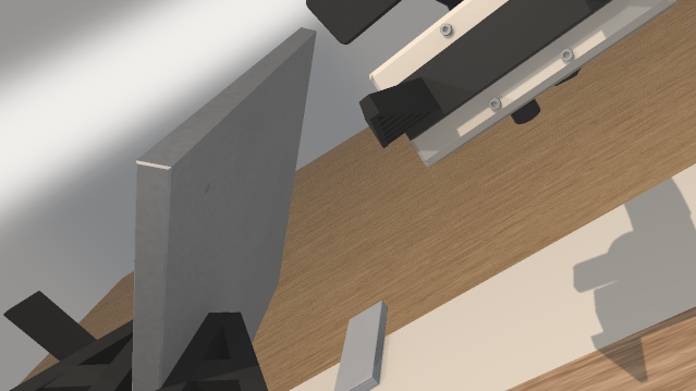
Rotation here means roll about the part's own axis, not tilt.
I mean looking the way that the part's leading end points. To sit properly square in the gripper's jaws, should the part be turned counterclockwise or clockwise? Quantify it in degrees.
counterclockwise, 14 degrees
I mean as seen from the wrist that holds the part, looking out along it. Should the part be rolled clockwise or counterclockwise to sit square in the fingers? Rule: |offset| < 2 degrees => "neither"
counterclockwise
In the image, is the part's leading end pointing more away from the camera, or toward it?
away
